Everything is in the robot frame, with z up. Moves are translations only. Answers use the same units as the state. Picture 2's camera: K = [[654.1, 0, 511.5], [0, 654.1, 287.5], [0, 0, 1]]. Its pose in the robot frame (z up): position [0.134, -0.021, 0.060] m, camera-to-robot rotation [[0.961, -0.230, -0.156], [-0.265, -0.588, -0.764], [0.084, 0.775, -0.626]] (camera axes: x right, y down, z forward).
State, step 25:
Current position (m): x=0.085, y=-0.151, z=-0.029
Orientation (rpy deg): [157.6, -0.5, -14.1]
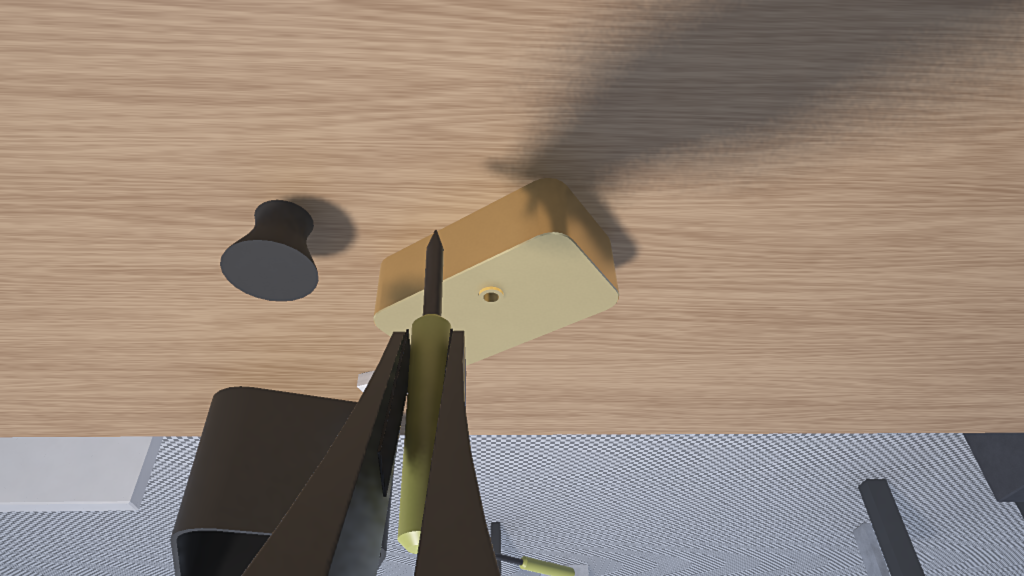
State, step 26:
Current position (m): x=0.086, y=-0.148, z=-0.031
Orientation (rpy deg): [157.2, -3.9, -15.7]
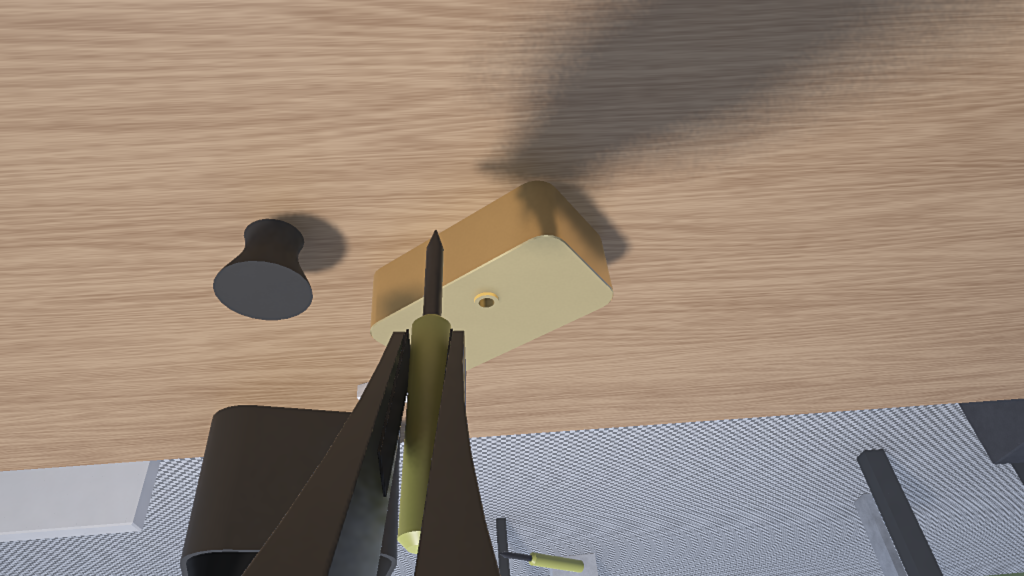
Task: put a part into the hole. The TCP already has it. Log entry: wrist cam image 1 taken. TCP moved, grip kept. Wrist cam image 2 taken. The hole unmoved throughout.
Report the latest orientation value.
[157.2, -3.9, -15.7]
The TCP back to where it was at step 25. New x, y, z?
x=0.085, y=-0.151, z=-0.029
